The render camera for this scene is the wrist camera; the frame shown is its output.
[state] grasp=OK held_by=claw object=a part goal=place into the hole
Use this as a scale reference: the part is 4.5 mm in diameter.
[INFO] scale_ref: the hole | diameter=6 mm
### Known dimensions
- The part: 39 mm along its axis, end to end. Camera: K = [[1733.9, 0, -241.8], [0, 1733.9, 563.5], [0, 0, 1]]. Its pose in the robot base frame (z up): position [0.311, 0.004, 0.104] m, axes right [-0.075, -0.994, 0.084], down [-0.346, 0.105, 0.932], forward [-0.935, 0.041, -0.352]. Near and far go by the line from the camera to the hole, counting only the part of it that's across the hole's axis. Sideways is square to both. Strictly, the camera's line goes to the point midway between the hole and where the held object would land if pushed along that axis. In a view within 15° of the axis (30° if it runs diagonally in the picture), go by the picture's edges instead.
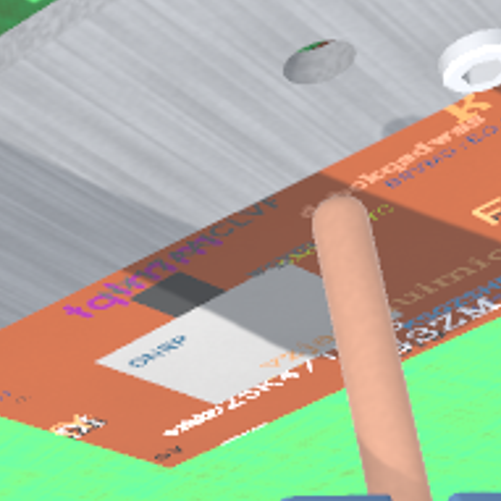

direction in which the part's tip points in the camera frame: [-0.05, -0.92, 0.40]
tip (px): (335, 200)

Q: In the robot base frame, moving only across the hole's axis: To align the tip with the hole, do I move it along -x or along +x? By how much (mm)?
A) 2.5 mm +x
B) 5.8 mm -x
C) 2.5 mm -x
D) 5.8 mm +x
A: A
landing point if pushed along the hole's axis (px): (307, 81)
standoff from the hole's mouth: 11.9 mm
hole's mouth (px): (319, 62)

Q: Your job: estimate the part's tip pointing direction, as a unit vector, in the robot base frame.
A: [-0.05, -0.03, -1.00]

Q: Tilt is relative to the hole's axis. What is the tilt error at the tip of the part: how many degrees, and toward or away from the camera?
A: 3° away from the camera

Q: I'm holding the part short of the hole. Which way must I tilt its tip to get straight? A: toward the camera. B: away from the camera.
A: A
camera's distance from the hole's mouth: 16.0 cm

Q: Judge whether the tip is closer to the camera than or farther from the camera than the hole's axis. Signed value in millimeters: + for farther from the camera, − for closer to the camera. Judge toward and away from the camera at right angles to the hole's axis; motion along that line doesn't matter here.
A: +2.2

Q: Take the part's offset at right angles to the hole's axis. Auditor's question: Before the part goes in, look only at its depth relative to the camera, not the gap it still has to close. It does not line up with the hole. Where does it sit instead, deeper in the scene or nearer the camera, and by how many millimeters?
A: Deeper in the scene, 2.2 mm

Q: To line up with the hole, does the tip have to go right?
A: yes

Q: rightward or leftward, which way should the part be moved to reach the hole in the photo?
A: rightward

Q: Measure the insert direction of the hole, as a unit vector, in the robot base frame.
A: [0.00, 0.00, -1.00]

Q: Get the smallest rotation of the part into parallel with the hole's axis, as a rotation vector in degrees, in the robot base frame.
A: [2, -3, 0]
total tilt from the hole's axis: 3 degrees
